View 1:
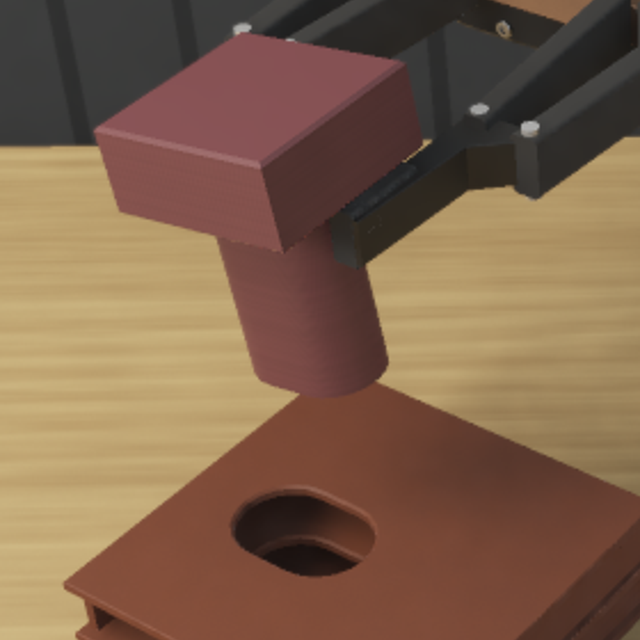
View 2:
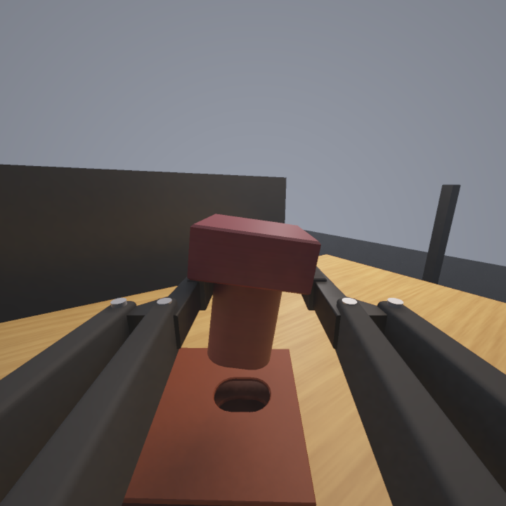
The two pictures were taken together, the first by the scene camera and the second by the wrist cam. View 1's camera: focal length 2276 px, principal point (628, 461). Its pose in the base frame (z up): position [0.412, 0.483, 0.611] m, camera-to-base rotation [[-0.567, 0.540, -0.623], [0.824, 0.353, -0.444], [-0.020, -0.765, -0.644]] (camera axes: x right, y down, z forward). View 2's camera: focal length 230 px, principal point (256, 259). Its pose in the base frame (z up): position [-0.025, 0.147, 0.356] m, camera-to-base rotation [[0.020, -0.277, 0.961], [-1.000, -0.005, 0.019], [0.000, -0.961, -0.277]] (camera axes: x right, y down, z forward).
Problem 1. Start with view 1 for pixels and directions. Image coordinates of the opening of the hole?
(304, 529)
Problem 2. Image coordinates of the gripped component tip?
(321, 364)
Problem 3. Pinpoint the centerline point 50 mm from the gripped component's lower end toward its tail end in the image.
(275, 189)
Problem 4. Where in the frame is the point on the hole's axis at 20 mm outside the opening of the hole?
(295, 470)
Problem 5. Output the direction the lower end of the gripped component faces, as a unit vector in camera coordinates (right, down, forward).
[0.14, 0.80, 0.58]
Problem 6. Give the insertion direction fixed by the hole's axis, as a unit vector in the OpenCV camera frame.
[0.02, 0.76, 0.64]
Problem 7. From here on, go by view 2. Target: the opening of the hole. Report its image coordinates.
(242, 393)
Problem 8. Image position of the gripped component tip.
(239, 352)
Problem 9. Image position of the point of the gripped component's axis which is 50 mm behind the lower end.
(250, 272)
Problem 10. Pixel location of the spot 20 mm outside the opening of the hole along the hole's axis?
(241, 369)
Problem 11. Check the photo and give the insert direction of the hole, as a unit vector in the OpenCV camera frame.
[0.00, 0.96, 0.28]
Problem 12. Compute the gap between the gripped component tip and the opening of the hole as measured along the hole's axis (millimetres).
45 mm
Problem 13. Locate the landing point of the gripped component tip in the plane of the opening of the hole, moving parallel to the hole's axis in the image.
(240, 412)
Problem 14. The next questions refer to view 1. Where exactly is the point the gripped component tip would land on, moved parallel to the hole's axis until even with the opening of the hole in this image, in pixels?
(339, 498)
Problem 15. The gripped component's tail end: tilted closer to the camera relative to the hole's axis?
No
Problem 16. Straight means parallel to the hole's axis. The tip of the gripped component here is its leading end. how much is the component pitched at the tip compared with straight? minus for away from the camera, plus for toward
+5°
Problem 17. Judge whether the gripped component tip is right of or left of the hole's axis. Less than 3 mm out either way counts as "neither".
Right
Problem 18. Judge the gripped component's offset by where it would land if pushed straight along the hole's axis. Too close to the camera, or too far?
Too far.
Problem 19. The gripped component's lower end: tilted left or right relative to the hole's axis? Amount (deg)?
Right, 6 degrees
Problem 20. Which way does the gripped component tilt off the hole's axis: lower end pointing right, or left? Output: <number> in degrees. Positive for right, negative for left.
6
